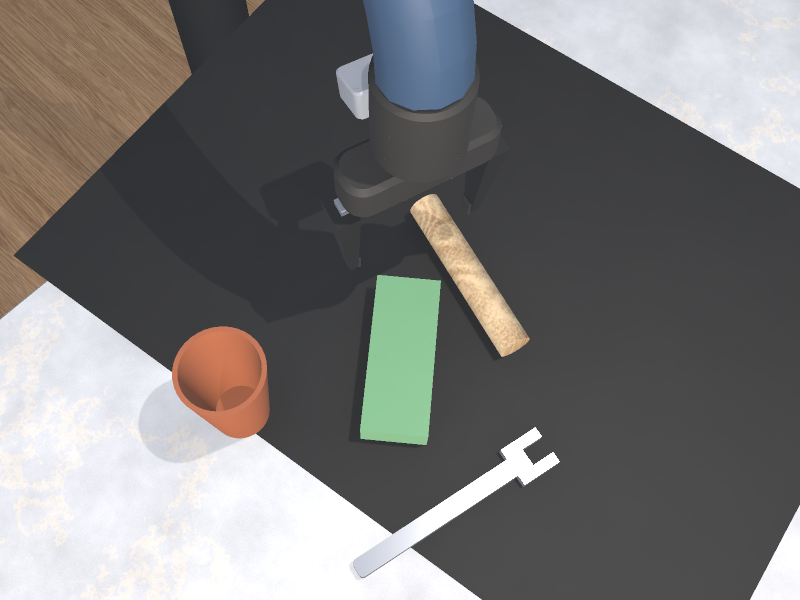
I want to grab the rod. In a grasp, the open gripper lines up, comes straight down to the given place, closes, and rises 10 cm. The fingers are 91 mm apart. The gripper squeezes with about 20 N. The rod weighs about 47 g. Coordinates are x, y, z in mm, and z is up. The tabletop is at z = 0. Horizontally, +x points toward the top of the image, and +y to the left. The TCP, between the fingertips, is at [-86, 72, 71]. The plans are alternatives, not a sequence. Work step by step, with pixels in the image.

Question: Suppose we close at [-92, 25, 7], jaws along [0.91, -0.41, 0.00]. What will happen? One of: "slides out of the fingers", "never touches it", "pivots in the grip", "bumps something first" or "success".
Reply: Open fingertips: [445, 324] and [487, 231]
Their height above the table: 7 mm
Way in: a finger hits the block at [437, 322].
Answer: bumps something first

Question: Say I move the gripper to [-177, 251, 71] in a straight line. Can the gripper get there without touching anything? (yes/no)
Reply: Path of the gripper's tip: [411, 234] to [160, 347]
Height above the table: 71 mm to 71 mm
Nothing is in the way.
Answer: yes

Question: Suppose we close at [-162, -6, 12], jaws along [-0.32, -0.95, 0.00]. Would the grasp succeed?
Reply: Open fingertips: [454, 338] and [566, 374]
Their height above the table: 12 mm
Way in: clear.
The fingers overlap it by 13 mm from their tips.
They only catch its edge, so the first finger pushes it aside.
Answer: No.

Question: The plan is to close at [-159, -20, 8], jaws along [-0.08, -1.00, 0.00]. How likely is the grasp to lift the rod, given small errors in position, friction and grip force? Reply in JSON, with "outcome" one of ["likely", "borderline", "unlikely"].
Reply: Open fingertips: [469, 349] and [584, 359]
Their height above the table: 8 mm
Way in: clear.
The fingers overlap it by 19 mm from their tips.
They only catch its edge, so the first finger pushes it aside.
Answer: {"outcome": "unlikely"}
